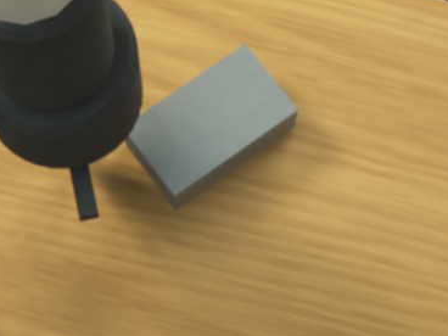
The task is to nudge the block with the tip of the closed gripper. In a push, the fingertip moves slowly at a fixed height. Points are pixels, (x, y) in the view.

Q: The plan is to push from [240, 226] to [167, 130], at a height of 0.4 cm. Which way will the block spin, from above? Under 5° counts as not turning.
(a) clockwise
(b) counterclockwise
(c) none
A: a
